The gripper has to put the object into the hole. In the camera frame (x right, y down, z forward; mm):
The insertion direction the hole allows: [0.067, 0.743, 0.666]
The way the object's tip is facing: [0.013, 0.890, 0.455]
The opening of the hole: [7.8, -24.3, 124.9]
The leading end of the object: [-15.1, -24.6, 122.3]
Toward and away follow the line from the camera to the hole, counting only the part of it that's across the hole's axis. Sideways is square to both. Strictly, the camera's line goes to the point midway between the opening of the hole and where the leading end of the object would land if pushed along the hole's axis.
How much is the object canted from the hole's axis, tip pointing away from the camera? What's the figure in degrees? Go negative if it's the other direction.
-15
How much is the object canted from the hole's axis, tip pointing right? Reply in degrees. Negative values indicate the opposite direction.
-4
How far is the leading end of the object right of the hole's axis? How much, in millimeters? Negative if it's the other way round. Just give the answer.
-23
